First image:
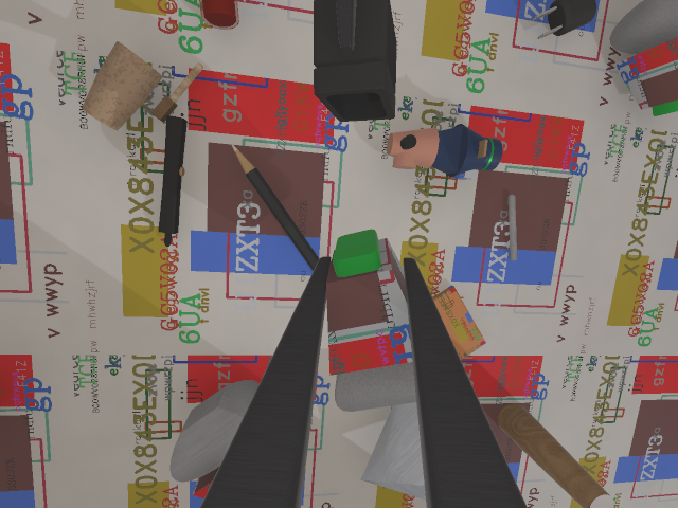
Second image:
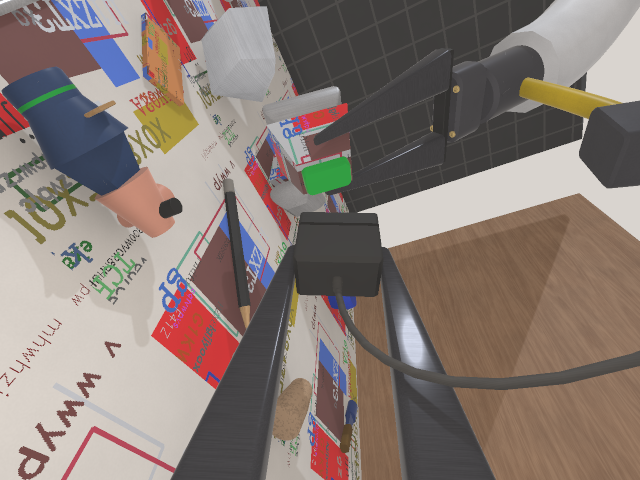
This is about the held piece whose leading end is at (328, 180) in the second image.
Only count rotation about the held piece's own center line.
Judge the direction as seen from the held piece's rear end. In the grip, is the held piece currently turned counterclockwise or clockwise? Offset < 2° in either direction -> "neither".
neither
